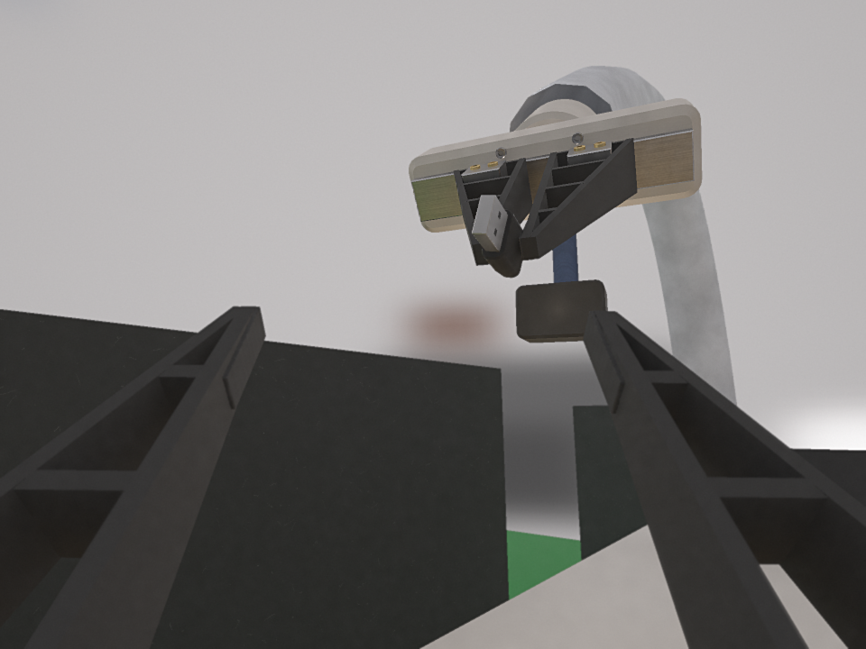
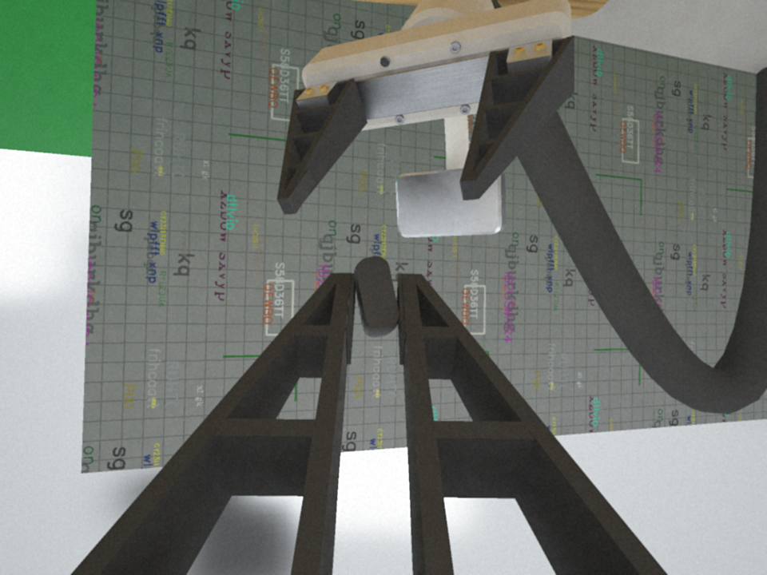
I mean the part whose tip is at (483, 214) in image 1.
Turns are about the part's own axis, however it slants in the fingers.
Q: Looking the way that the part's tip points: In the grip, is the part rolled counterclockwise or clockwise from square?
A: counterclockwise
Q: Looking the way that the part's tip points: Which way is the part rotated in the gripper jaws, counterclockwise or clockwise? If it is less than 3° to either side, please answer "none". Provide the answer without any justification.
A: counterclockwise
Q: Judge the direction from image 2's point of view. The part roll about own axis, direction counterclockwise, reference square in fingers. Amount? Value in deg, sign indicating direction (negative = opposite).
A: 12
